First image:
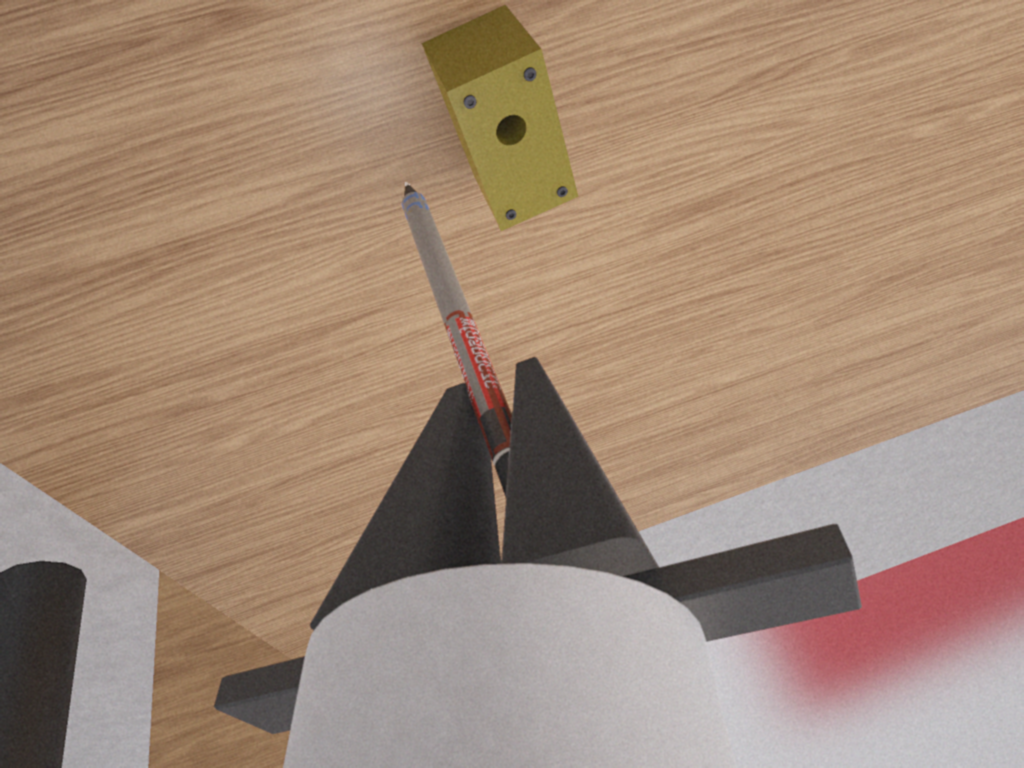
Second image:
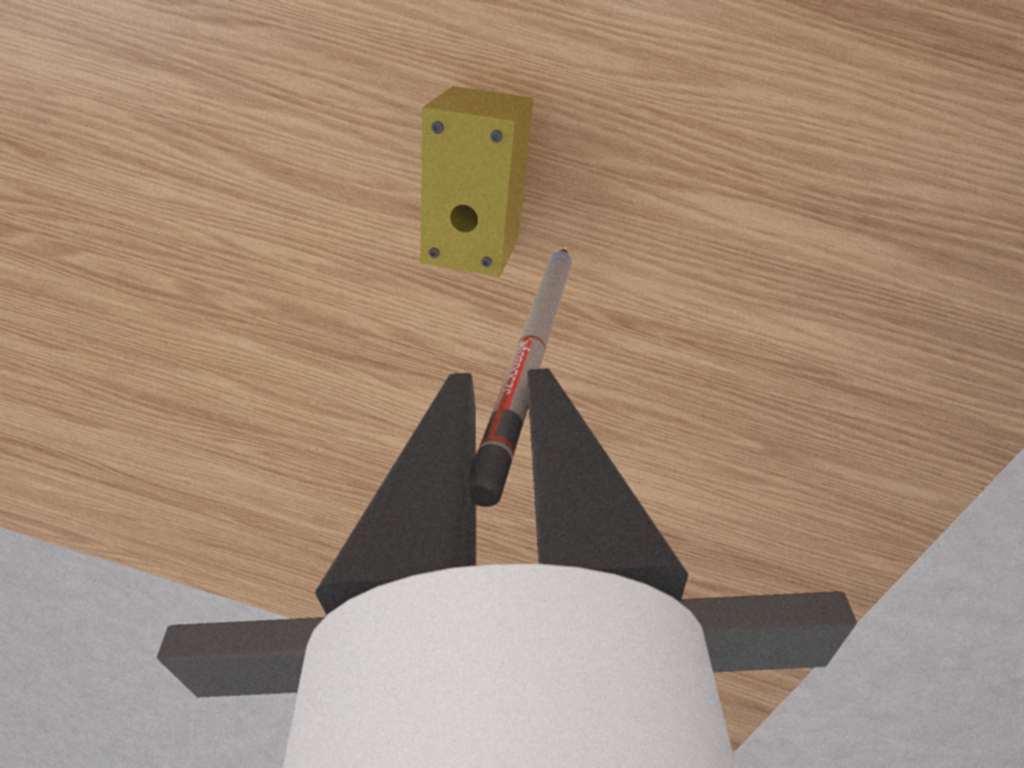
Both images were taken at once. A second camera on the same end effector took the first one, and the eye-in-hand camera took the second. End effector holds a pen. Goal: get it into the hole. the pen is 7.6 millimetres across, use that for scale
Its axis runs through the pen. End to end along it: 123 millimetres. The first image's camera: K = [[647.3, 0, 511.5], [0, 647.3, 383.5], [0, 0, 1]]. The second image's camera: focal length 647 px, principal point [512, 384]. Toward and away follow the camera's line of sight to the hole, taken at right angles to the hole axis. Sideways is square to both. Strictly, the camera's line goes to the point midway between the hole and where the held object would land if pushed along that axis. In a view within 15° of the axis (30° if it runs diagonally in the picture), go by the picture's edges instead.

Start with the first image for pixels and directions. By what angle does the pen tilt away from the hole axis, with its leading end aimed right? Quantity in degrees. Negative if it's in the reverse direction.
-1
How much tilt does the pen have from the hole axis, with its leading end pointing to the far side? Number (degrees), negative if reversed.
0
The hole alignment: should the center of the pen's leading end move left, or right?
right
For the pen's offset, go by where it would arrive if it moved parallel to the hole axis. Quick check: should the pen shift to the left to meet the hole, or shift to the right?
It should shift to the right.
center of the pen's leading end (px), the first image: [406, 183]
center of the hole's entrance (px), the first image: [511, 130]
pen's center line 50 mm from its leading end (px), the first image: [442, 279]
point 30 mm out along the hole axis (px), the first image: [541, 178]
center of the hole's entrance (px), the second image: [464, 218]
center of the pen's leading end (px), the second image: [565, 248]
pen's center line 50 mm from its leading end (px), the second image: [542, 316]
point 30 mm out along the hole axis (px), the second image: [440, 251]
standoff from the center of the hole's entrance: 6.1 mm
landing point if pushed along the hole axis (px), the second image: [567, 241]
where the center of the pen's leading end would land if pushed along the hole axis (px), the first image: [402, 173]
